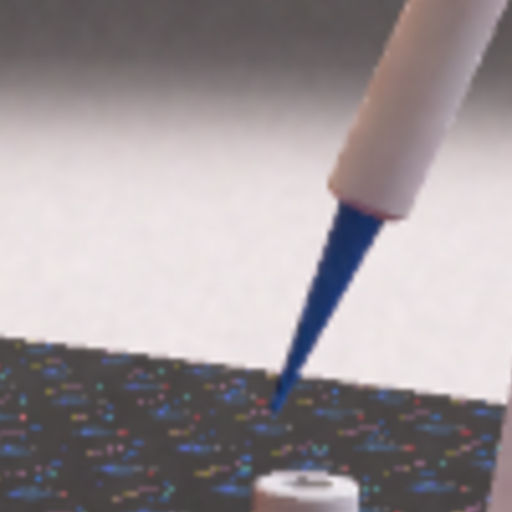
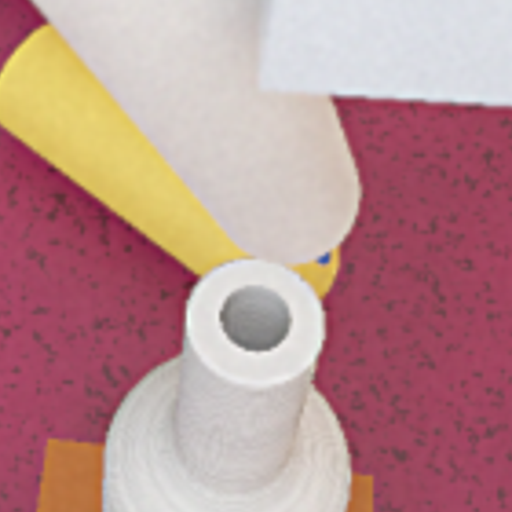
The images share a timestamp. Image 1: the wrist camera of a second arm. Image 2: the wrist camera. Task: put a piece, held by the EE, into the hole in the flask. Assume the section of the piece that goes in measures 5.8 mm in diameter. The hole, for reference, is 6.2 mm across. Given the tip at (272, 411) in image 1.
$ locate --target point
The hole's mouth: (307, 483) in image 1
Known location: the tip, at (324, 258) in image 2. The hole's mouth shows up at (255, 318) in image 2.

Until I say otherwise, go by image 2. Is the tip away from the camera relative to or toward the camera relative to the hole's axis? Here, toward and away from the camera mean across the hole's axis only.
Away
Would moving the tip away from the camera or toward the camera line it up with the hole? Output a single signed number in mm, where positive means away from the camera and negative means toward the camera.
-3.2
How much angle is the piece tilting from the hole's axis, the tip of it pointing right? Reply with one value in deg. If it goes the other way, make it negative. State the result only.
8
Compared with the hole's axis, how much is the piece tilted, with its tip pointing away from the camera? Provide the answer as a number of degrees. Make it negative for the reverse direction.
20
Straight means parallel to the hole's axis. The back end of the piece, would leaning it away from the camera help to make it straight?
Yes
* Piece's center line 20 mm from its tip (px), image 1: (344, 251)
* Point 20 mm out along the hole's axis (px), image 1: (314, 306)
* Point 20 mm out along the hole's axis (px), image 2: (278, 203)
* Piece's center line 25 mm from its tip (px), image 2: (289, 196)
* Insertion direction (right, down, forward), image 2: [-0.03, 0.61, 0.79]
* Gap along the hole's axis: 7.4 mm
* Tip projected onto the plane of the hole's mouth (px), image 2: (314, 298)
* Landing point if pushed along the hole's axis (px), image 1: (270, 475)
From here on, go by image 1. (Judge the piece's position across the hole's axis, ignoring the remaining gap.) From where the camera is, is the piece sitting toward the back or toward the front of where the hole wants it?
back
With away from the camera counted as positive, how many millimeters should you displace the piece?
-3.6 mm
